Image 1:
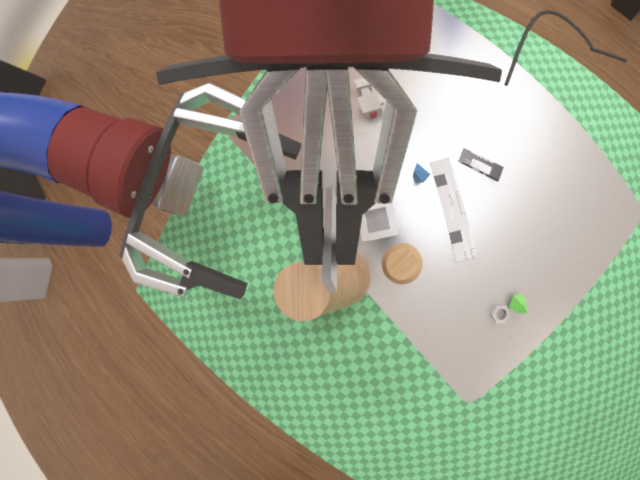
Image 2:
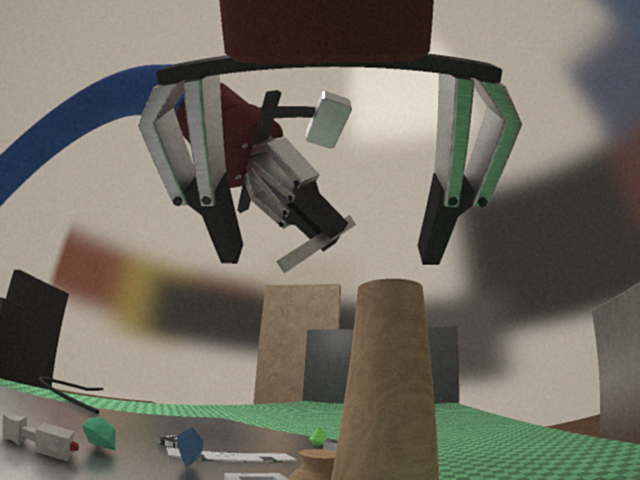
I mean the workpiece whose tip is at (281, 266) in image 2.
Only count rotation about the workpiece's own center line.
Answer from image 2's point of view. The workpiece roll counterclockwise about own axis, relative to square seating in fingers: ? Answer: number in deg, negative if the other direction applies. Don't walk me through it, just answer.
-18
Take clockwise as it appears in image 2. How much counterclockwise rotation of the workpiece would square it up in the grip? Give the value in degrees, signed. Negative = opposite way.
18
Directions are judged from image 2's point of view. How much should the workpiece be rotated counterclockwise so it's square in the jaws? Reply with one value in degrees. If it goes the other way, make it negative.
18
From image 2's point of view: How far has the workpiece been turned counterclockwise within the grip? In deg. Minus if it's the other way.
-18
